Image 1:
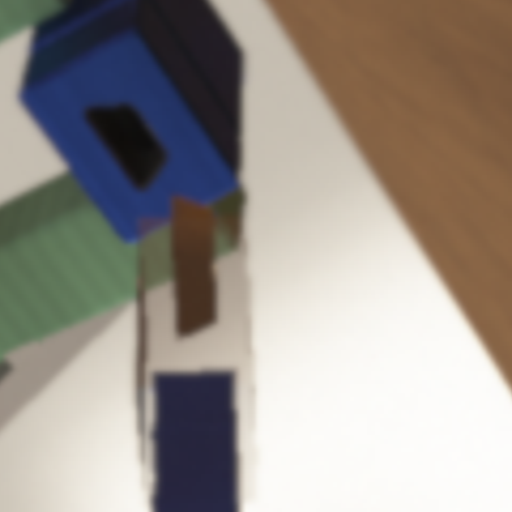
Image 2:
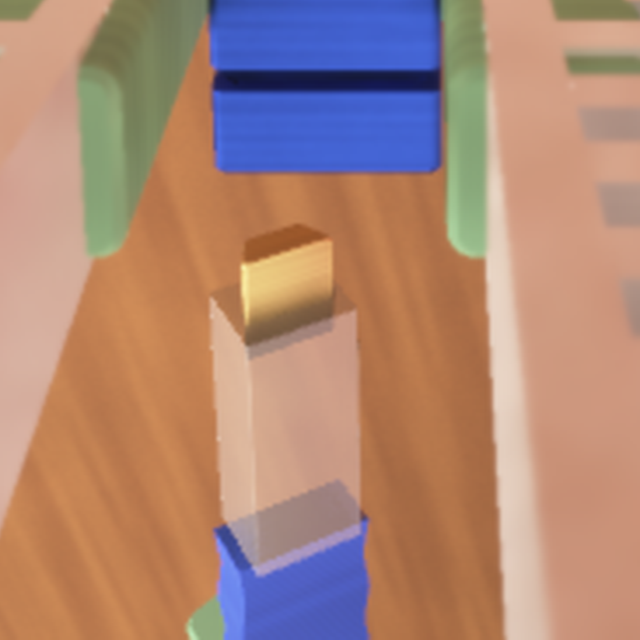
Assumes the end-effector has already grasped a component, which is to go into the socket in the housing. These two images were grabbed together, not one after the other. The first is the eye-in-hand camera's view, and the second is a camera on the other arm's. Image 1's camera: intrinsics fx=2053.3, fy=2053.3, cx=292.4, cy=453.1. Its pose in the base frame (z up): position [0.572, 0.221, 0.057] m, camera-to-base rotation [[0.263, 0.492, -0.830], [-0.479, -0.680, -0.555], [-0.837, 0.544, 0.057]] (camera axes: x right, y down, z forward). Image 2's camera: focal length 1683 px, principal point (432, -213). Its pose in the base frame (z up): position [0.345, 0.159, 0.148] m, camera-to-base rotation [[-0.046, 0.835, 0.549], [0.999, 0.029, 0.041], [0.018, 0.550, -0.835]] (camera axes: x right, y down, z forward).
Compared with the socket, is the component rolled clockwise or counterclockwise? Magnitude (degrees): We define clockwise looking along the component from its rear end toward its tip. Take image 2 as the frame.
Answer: clockwise, 29.3 degrees
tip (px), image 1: (194, 236)
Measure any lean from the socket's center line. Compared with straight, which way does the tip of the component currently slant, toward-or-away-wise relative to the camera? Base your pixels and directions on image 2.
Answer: Toward the camera
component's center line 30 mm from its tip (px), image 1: (198, 481)
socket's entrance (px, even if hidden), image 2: (332, 134)
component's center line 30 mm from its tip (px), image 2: (292, 560)
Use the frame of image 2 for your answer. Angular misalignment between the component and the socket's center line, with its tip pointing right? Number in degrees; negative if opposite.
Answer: -0.3
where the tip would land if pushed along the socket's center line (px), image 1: (198, 164)
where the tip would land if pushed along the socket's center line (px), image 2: (276, 110)
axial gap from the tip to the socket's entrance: 10.7 mm
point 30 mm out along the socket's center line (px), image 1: (104, 365)
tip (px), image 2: (280, 241)
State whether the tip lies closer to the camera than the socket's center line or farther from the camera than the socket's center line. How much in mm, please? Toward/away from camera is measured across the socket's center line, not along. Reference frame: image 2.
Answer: farther, 3.7 mm
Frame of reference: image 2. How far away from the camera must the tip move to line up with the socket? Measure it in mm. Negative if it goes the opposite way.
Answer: -3.7
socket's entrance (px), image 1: (130, 141)
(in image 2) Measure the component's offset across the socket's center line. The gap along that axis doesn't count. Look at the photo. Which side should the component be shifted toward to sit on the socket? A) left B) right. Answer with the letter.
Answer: B
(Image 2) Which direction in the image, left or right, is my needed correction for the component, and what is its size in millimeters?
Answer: Right, 3.9 mm
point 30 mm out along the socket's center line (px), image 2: (340, 491)
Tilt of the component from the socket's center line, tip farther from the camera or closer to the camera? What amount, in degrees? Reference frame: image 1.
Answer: farther, 1.7 degrees
